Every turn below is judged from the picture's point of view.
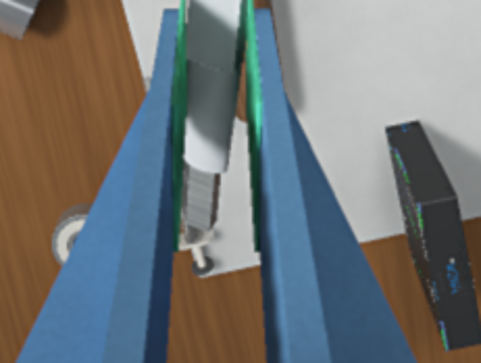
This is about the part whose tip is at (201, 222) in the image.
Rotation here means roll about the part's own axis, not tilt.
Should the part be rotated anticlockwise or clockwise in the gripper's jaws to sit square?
anticlockwise

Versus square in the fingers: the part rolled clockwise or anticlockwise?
clockwise
